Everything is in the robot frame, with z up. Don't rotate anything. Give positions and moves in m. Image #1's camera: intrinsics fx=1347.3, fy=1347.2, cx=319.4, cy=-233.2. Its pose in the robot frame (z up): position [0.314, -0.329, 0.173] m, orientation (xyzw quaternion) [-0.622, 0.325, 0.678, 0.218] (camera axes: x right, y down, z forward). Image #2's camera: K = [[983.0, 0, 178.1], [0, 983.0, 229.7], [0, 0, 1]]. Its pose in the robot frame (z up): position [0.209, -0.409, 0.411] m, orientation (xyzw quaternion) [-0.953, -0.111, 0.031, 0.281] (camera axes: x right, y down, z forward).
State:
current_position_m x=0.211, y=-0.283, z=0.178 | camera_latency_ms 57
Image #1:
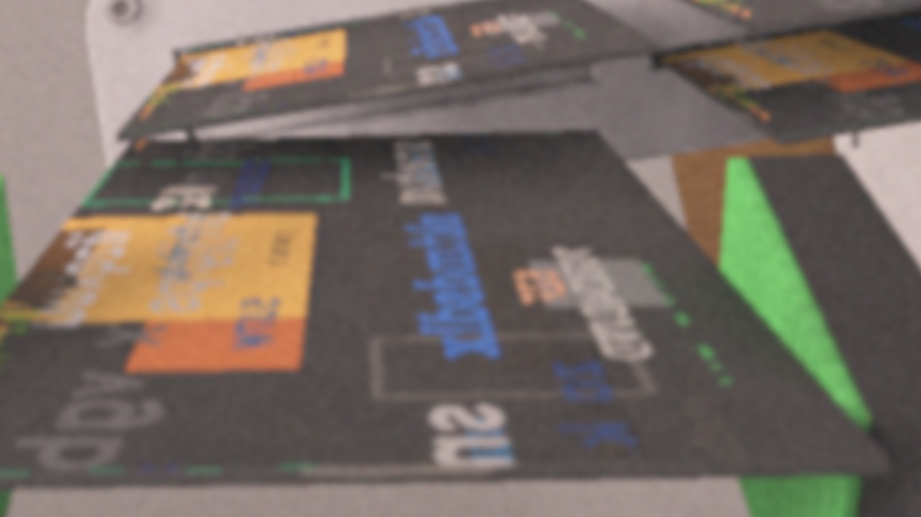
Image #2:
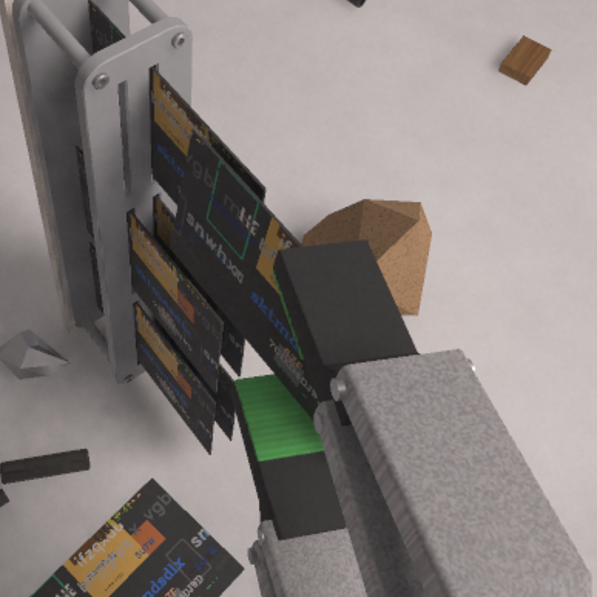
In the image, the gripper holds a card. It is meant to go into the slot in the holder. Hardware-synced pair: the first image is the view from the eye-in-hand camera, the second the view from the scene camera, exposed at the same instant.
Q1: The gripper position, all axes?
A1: x=0.211, y=-0.283, z=0.178
